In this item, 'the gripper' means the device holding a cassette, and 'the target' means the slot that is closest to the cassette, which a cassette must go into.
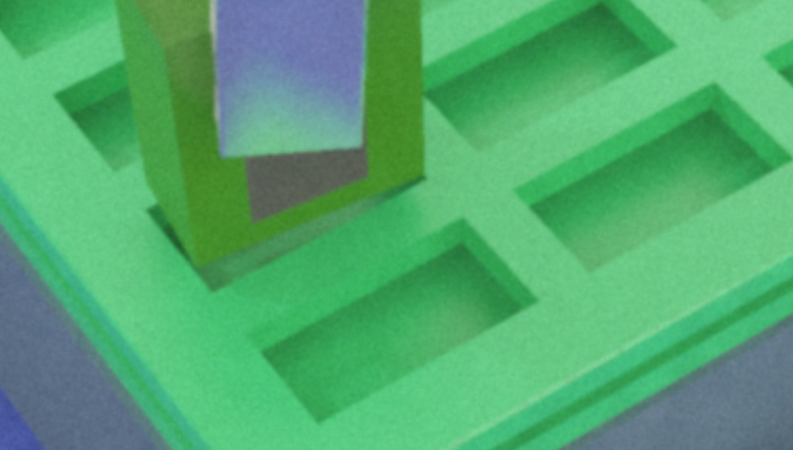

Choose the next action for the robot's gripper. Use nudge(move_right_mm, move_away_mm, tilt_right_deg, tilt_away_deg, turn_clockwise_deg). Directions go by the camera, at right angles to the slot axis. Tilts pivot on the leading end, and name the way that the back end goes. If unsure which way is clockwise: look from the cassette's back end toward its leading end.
nudge(0.0, 0.4, 0, 0, -7)

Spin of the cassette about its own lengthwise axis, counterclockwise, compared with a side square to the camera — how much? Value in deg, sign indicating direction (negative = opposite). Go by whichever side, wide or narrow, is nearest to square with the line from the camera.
21
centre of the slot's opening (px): (286, 194)
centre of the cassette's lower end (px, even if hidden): (285, 184)
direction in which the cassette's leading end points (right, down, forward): [0.04, 0.54, 0.84]
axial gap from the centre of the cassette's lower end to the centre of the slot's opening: 2.2 mm
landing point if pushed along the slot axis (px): (286, 196)
